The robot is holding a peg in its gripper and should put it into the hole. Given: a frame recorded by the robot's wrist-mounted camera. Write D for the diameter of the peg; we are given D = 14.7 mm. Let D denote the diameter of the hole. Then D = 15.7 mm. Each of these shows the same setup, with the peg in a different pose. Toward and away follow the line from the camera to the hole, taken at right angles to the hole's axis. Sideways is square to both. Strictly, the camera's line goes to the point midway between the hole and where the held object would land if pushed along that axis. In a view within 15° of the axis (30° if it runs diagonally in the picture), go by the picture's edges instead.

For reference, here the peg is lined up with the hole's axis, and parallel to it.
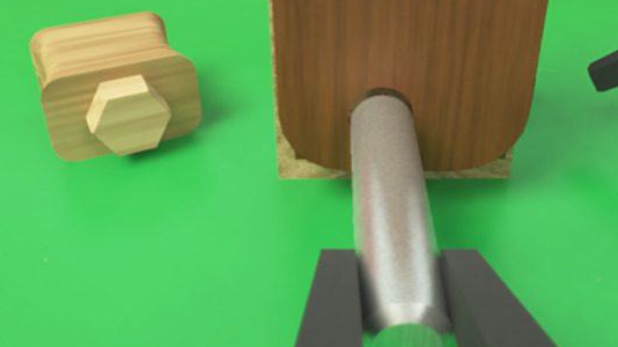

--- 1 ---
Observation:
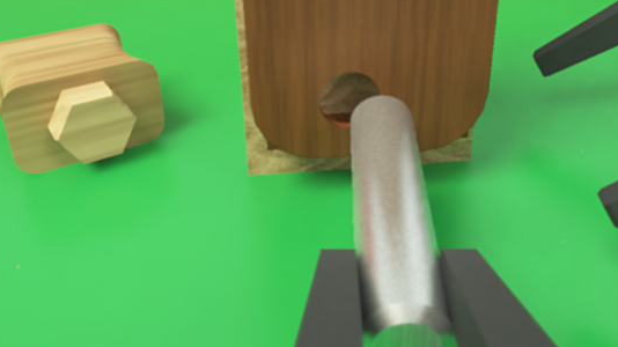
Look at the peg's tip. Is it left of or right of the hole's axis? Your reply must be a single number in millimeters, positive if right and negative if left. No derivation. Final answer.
5.8

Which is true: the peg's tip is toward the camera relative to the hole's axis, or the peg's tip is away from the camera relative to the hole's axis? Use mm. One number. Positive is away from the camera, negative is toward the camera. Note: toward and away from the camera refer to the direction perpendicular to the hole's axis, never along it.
2.6

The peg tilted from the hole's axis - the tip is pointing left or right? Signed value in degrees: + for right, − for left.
7

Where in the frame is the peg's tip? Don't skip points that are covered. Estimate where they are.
[380, 118]

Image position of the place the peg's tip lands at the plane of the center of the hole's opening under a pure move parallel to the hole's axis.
[374, 101]

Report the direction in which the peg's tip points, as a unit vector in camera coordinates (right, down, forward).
[0.00, -0.49, 0.87]

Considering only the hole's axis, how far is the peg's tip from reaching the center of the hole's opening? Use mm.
8.9 mm

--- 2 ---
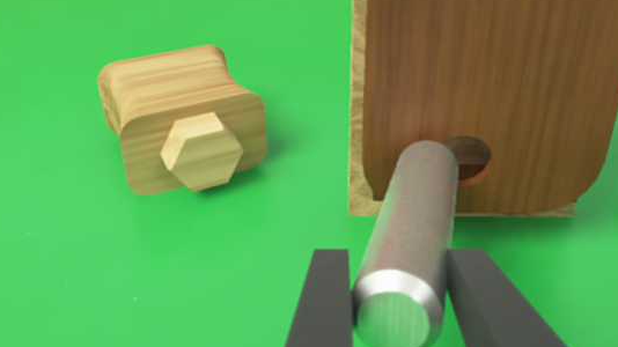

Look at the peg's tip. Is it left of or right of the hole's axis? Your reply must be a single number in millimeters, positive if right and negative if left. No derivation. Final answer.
-8.1

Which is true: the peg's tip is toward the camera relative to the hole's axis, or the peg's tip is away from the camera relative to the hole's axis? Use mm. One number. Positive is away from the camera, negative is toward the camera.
-2.9

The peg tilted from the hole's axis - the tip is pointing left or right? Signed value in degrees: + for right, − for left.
8

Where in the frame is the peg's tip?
[428, 166]

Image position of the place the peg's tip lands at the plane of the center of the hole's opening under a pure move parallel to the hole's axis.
[427, 160]

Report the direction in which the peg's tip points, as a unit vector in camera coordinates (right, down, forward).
[0.21, -0.25, 0.94]

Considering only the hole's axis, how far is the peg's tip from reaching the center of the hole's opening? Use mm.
2.6 mm

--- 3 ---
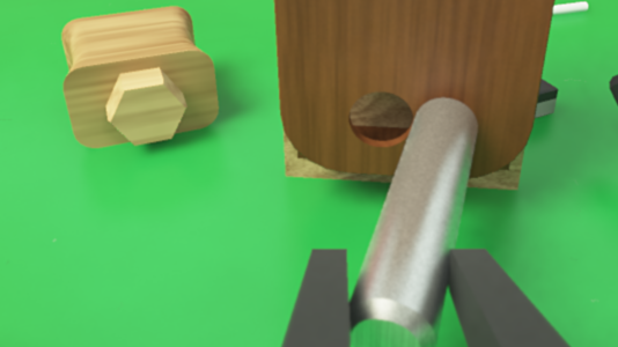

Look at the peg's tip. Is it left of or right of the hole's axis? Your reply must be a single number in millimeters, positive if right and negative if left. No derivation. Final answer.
15.7

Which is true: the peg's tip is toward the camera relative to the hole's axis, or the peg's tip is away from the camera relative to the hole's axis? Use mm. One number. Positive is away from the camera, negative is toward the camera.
-0.4

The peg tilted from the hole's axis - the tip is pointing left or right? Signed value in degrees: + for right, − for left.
10

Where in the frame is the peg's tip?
[447, 121]

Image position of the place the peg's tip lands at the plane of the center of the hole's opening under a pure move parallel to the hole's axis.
[446, 118]

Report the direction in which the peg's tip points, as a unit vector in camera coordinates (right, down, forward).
[0.28, -0.48, 0.83]

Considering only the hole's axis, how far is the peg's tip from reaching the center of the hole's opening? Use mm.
1.1 mm

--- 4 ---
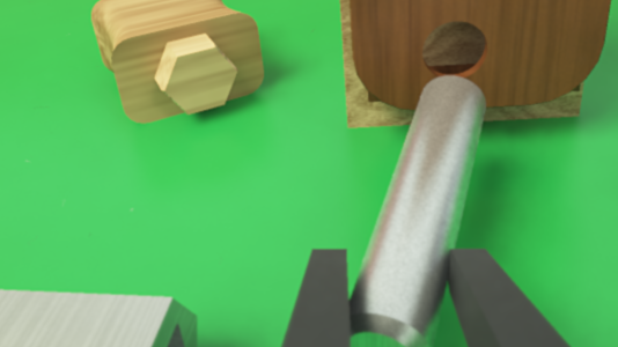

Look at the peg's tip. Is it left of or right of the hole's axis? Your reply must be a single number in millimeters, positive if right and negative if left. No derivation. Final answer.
-3.5

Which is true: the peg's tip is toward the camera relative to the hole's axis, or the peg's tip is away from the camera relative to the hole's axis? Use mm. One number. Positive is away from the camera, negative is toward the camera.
4.9

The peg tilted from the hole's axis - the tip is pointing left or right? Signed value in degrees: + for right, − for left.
20

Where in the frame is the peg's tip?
[454, 97]

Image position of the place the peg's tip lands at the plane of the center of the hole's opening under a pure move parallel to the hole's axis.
[446, 72]

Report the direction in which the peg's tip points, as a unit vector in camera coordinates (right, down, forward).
[0.31, -0.60, 0.74]

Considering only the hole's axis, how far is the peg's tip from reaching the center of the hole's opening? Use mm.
12.2 mm
